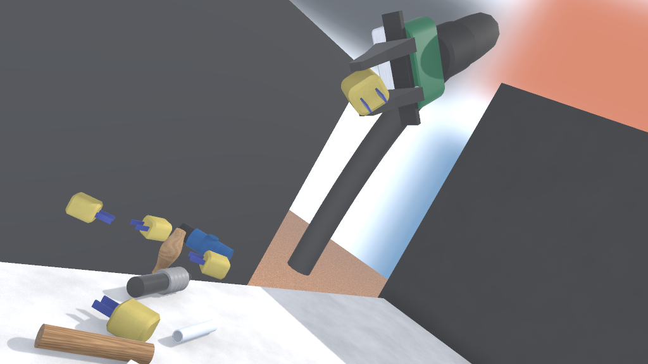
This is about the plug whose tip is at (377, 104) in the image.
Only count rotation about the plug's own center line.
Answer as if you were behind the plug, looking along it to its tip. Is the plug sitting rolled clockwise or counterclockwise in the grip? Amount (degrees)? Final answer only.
19.4 degrees clockwise

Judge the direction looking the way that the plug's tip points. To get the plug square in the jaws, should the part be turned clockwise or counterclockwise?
Counterclockwise
